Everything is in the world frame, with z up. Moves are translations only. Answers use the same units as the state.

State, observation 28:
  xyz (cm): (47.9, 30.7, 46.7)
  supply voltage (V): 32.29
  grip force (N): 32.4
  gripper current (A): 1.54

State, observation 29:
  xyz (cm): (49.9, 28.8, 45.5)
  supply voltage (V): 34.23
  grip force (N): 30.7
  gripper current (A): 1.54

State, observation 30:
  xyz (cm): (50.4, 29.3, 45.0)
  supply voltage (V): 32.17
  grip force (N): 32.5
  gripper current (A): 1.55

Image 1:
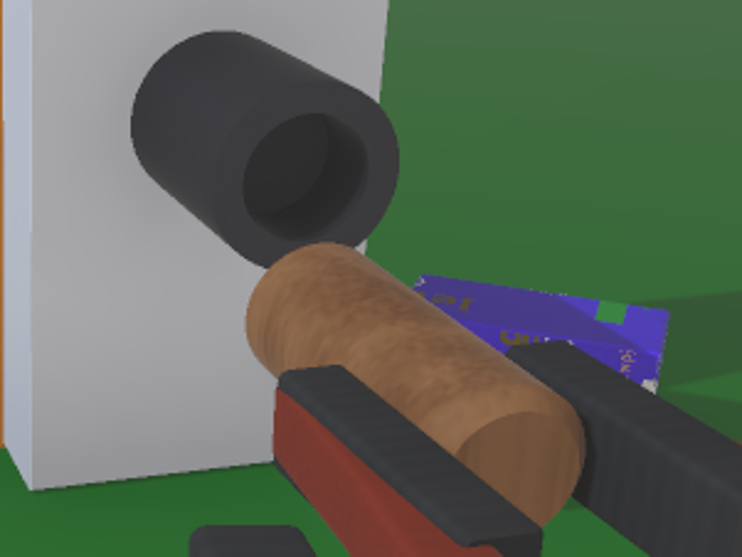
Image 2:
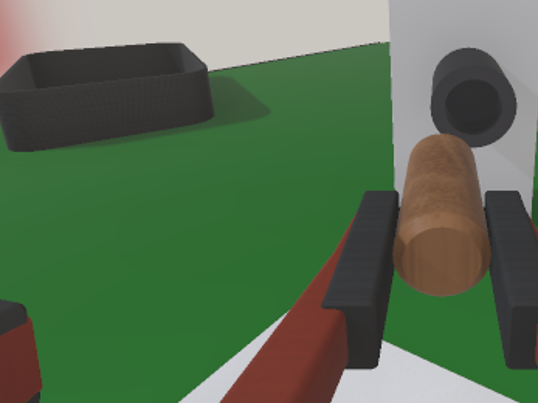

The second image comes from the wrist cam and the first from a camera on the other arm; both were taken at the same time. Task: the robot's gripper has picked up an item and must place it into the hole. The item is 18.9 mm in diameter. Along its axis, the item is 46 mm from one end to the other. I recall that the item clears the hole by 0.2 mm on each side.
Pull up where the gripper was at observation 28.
(47.9, 30.7, 46.7)
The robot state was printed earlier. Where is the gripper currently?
(50.4, 29.3, 45.0)
